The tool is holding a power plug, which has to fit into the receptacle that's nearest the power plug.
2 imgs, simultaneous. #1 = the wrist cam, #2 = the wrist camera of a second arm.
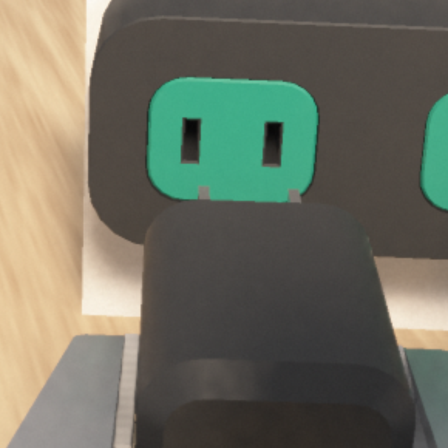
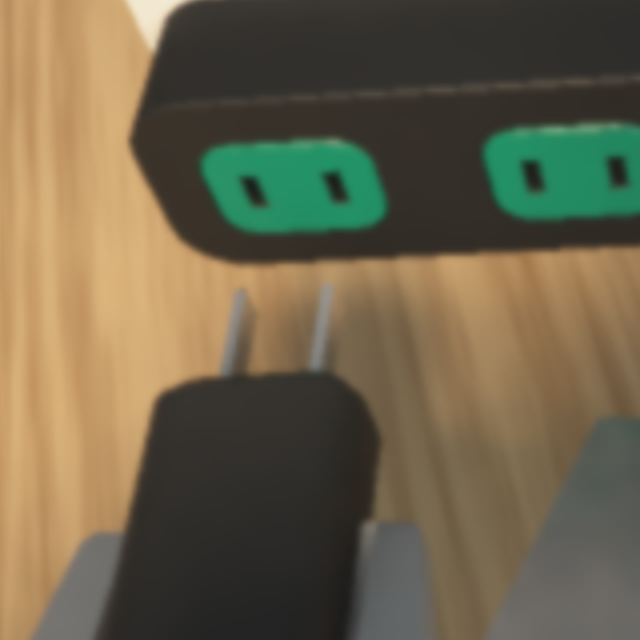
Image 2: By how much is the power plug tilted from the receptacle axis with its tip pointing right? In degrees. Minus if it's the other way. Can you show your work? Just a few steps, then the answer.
Tip at (290, 297)
50 mm back along its center line: (233, 632)
If it were straight, that would be at (226, 632)
The difference has a component of 7.4 px right
At about 8.3 px/mm, that's 7.4 / 8.3 = 0.9 mm
Its back end leans asin(0.9 / 50) = 1° that way, so its tip points left
So: -1
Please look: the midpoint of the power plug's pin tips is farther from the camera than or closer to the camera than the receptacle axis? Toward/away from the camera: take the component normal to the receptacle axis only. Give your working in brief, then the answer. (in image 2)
Image 2: tip at (290, 297), receptacle at (294, 189)
Image 1: tip at (247, 206), receptacle at (231, 142)
Let g be the gap along the axis, d the offset away from image 2's camera, and s the offset to the right in image 2
s ≈ 2.4 mm
In image 2 it looks 15.3 mm out along the axis: 0.79 g + 0.61 d = 15.3
In image 1 it looks 9.1 mm out along the axis: 0.4 g + 0.82 d + 0.41 s = 9.1
Solving: g = 18.8 mm, d = 0.7 mm
So: farther
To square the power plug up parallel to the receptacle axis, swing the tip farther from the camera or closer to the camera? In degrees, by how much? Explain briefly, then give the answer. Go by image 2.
Tip at (290, 297)
50 mm back along its center line: (233, 632)
If it were straight, that would be at (226, 632)
The difference has a component of 1.0 px closer to the camera
At about 3.32 px/mm, that's 1.0 / 3.32 = 0.3 mm
Its back end leans asin(0.3 / 50) = 0° that way
So: 0 deg
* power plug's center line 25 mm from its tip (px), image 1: (256, 295)
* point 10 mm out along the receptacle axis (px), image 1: (233, 170)
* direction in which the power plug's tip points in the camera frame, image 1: [0.00, -0.36, 0.93]
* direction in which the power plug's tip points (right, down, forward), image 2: [-0.01, -0.75, 0.66]
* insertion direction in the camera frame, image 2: [0.01, -0.75, 0.66]
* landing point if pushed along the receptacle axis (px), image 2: (310, 195)
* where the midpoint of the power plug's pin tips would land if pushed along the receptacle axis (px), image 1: (243, 152)
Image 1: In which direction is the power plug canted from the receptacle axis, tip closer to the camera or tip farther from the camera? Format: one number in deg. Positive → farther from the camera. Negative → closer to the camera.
0
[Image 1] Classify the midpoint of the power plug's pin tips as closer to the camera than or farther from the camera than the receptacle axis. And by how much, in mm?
1.7 mm farther
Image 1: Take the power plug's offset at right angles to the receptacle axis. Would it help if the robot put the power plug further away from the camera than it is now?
No
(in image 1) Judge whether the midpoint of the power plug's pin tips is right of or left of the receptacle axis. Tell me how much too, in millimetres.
1.8 mm right
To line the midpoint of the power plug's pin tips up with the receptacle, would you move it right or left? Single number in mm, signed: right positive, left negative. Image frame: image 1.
-1.8
